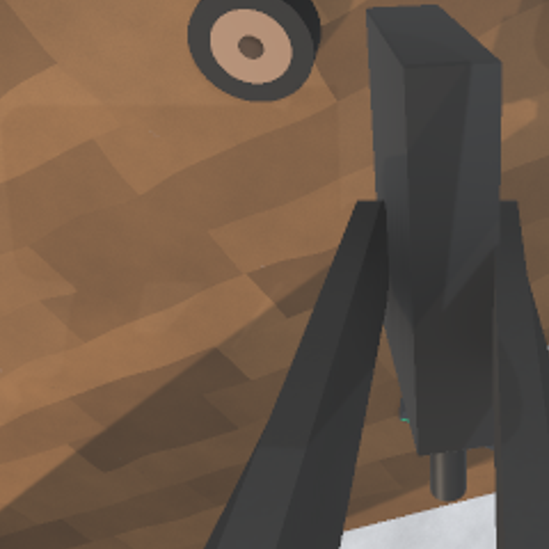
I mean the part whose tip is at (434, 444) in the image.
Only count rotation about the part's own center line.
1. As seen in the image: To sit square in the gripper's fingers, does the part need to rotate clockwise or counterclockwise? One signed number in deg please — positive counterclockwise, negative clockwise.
-14

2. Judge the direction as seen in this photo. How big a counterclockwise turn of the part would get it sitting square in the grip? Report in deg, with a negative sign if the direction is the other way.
-14

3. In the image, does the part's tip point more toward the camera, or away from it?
Away
